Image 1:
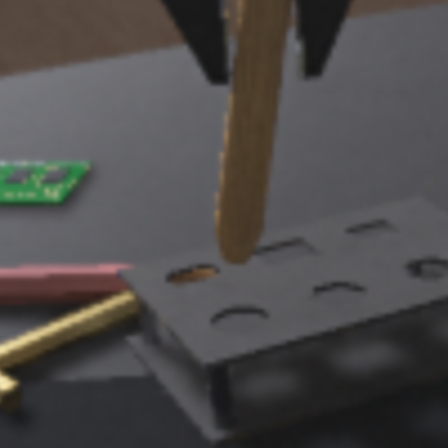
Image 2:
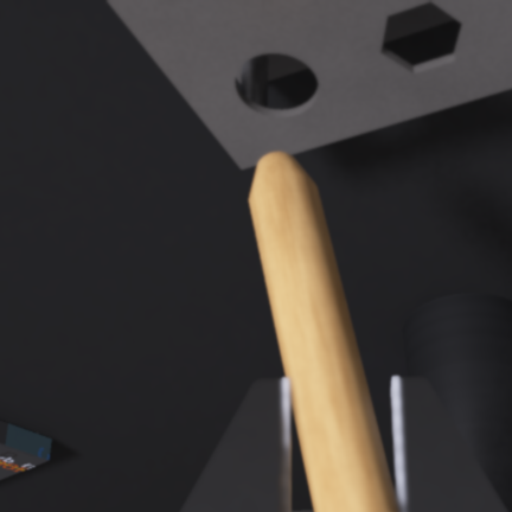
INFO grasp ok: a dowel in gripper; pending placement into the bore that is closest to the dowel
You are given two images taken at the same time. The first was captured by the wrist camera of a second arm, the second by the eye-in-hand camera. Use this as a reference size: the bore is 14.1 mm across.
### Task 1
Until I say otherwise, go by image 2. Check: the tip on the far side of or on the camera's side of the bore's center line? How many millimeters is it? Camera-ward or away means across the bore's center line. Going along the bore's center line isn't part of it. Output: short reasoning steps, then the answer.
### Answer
Image 2: tip at x=276, y=166, bore at x=277, y=86
Image 1: tip at x=235, y=259, bore at x=240, y=320
Let g be the gap along the axis, d the offset away from image 2's camera, and s the offset to the right in image 2
s ≈ 0.1 mm
In image 2 it looks 12.2 mm out along the axis: 0.7 g + 0.71 d = 12.2
In image 1 it looks 14.0 mm out along the axis: 0.89 g - 0.44 d - 0.05 s = 14.0
Solving: g = 16.3 mm, d = 1.1 mm
So: Far side, 1.1 mm
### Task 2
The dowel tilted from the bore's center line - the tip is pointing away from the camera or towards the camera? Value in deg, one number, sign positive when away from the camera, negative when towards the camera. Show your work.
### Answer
If it were straight, the dowel would be seen about 49° from end-on
It's seen about 46° from end-on
Its back end leans 49 - 46 = 3° towards the camera, so its tip points away from the camera
So: 3
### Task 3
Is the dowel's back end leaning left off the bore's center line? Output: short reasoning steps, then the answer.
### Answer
Tip at x=276, y=166
50 mm back along its center line: x=338, y=432
If it were straight, that would be at x=273, y=445
The difference has a component of 64.5 px right
At about 7.11 px/mm, that's 64.5 / 7.11 = 9.1 mm
Its back end leans asin(9.1 / 50) = 10° that way, so its tip points left
So: No
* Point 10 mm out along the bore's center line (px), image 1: x=236, y=281
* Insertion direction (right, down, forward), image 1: [0.07, 0.93, 0.35]
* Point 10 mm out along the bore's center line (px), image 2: x=276, y=132
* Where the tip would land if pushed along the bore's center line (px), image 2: x=277, y=91
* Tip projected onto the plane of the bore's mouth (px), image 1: x=240, y=322
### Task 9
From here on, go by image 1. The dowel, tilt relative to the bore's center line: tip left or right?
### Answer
Left
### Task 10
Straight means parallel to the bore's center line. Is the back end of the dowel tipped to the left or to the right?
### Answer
right
